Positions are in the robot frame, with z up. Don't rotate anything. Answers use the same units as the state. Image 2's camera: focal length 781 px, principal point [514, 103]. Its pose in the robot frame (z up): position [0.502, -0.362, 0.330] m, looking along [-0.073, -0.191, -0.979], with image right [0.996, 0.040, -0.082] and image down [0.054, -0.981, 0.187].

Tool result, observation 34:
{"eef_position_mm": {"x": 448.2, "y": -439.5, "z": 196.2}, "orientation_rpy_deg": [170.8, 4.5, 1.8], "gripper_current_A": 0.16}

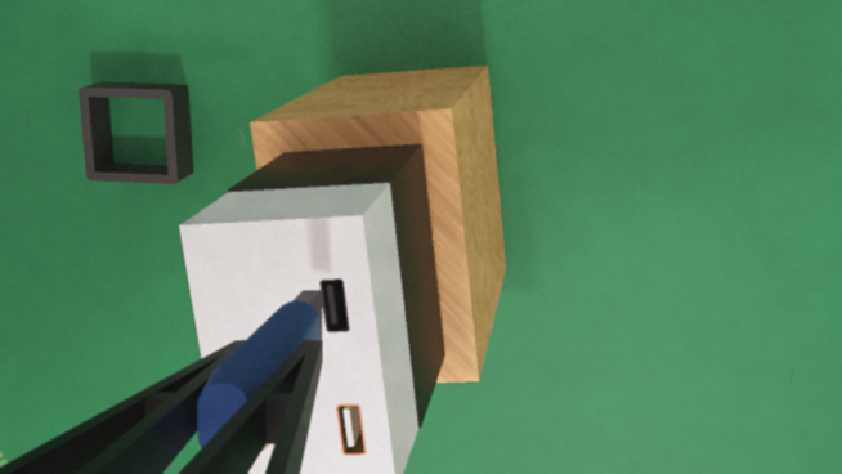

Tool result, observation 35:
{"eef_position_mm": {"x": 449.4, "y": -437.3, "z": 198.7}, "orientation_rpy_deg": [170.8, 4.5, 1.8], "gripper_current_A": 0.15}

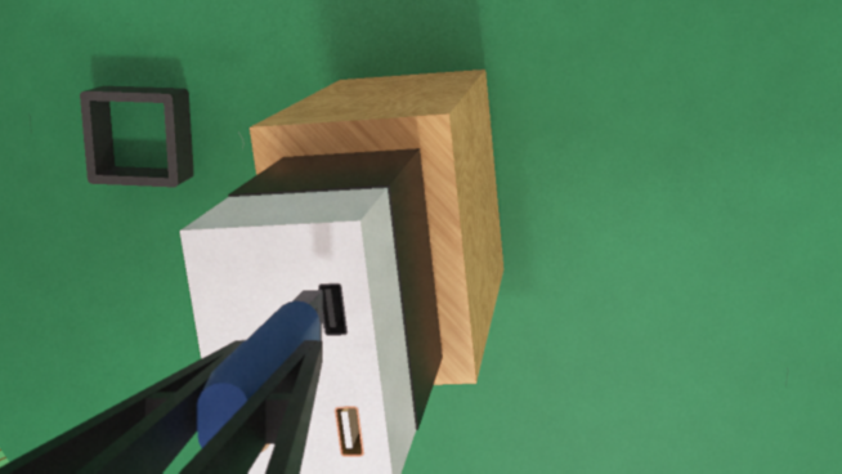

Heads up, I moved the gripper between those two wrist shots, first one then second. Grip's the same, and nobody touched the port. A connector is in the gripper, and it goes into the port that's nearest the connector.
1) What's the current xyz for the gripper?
{"x": 449.4, "y": -437.3, "z": 198.7}
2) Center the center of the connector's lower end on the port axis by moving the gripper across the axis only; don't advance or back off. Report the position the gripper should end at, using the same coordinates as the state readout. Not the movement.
{"x": 449.9, "y": -441.7, "z": 198.7}
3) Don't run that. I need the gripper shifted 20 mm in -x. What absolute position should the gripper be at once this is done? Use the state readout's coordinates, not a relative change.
{"x": 429.4, "y": -437.3, "z": 198.7}
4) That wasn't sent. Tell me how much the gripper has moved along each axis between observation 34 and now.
{"x": 1.2, "y": 2.2, "z": 2.5}
